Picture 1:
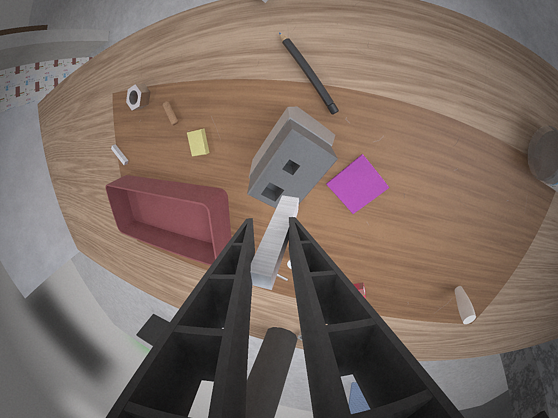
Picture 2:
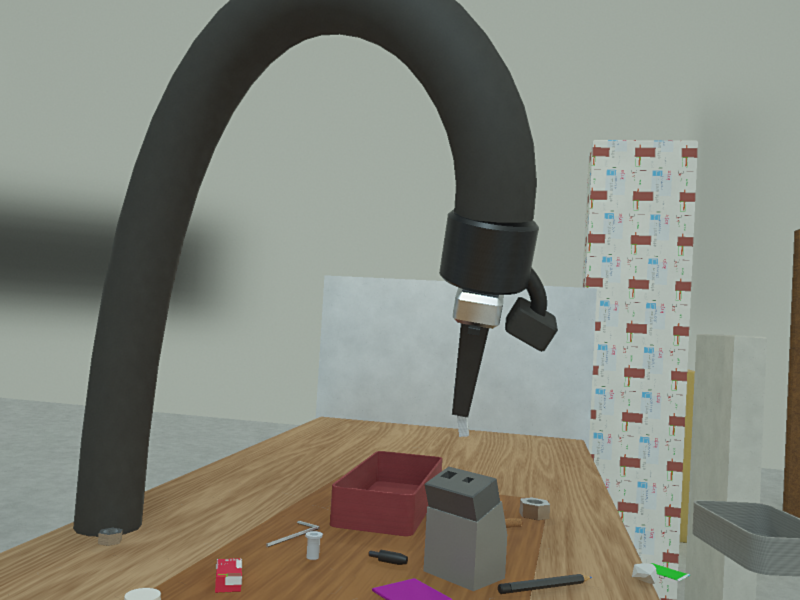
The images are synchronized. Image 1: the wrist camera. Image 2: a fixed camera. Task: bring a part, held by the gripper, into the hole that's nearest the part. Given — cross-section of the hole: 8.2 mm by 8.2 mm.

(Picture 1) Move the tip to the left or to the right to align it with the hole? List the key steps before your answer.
Tip at [290, 203], hole at [291, 167]
Gap along the axis ≈ 40.9 mm
Pushed straight in, it lands at [287, 163]
Its miss has a component of 3.8 px to the left
Scale that way ≈ 1.62 px/mm
Offset = 3.8 / 1.62 = 2.3 mm
Answer: Right

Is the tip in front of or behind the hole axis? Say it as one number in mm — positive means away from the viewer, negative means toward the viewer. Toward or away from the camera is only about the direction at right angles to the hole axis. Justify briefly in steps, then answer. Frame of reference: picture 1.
Picture 1: tip at [290, 203], hole at [291, 167]
Picture 2: tip at [464, 435], hole at [468, 479]
Let g be the gap along the axis, d the offset away from picture 1's camera, and s the offset to the right in picture 1
s ≈ -2.3 mm
In picture 1 it looks 16.4 mm out along the axis: 0.47 g + 0.88 d + 0.02 s = 16.4
In picture 2 it looks 37.1 mm out along the axis: 0.88 g + 0.02 d - 0.47 s = 37.1
Solving: g = 41.0 mm, d = -3.2 mm
Answer: -3.2

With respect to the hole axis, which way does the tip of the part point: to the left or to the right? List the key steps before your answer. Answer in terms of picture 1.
Tip at [290, 203]
30 mm back along its center line: [271, 251]
If it were straight, that would be at [294, 254]
The difference has a component of 21.9 px to the left
At about 2.78 px/mm, that's 21.9 / 2.78 = 7.9 mm
Its rear end leans asin(7.9 / 30) = 15° that way, so its tip points to the right
Answer: Right

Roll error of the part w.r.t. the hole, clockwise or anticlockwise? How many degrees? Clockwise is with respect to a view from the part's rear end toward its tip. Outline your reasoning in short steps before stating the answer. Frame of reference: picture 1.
Across its tip, its midline runs from [282, 202] to [298, 204]
Matched to the hole, that would run from [283, 198] to [297, 208]
So it's rolled about 33° anticlockwise
Answer: 33° anticlockwise

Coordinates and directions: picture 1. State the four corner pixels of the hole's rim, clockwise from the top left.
[289, 159], [300, 165], [292, 175], [282, 169]

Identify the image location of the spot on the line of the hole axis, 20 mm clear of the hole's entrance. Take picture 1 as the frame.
[293, 184]

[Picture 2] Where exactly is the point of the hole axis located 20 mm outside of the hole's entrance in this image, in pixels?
[464, 459]

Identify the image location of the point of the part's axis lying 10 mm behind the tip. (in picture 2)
[462, 424]

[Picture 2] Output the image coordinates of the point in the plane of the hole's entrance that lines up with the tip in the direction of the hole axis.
[471, 478]

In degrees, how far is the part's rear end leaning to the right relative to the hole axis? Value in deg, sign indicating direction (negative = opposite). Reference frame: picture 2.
3
